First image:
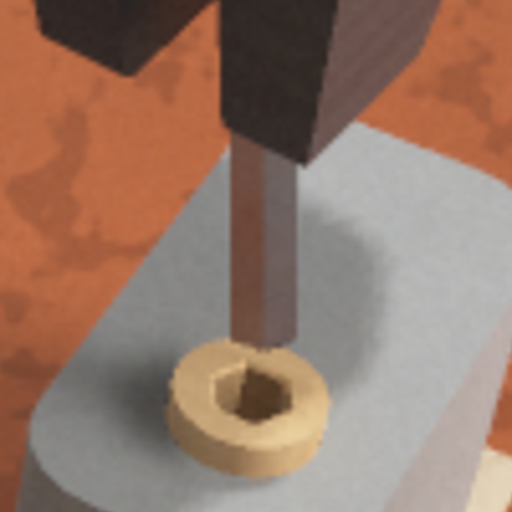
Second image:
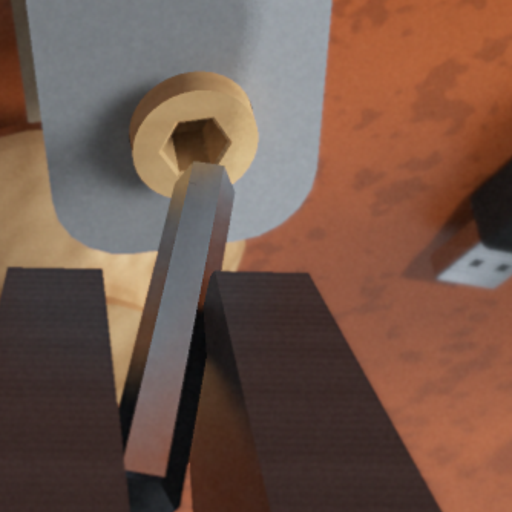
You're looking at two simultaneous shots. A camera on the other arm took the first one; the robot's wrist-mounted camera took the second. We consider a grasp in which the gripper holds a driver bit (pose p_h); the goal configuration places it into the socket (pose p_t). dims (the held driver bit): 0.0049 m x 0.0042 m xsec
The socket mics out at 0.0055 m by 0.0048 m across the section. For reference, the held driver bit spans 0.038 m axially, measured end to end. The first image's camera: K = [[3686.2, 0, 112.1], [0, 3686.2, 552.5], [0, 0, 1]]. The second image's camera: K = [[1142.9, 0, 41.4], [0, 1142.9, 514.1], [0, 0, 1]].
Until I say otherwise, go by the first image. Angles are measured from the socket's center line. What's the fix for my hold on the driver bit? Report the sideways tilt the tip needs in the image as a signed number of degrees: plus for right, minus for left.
-11°
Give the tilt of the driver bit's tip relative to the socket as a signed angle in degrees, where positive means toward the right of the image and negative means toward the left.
+11°
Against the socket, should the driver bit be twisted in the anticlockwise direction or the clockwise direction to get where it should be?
anticlockwise
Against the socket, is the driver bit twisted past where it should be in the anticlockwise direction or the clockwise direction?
clockwise
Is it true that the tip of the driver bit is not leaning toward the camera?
No
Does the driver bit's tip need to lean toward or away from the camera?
It needs to lean away from the camera.
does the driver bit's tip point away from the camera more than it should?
no
